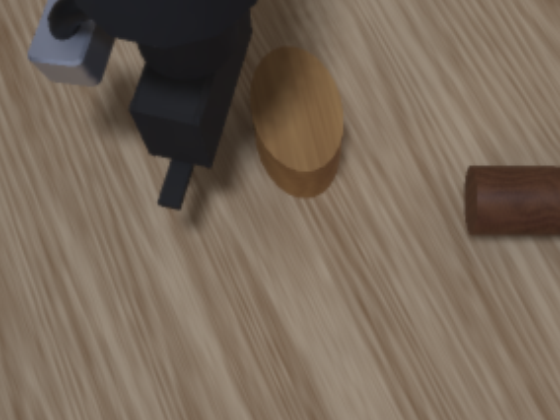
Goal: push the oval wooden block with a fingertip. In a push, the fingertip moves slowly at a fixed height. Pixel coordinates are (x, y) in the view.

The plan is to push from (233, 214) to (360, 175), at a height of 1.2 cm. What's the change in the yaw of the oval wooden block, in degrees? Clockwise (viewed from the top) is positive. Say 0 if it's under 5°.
-62
